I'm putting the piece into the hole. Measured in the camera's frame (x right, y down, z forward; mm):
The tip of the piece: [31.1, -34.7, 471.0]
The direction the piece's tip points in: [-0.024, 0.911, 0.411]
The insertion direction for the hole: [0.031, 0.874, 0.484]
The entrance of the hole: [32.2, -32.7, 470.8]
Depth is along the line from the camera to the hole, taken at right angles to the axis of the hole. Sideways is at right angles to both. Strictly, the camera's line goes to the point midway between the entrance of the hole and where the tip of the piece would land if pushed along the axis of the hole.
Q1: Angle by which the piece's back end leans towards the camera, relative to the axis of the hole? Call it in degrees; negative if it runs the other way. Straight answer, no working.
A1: -5
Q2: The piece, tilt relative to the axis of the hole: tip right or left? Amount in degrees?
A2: 3° left
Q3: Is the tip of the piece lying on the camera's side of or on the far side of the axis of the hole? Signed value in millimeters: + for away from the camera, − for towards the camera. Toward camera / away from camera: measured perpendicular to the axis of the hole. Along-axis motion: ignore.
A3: 1.1
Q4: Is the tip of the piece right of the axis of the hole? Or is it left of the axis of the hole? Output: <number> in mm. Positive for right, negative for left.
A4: -1.1
